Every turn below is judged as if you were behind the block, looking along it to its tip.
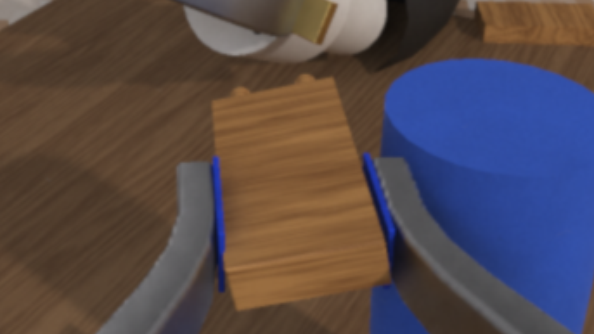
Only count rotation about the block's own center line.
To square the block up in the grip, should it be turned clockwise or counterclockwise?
Clockwise

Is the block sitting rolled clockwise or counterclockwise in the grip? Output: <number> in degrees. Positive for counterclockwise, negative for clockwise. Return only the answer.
11

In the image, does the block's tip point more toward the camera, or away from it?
Away
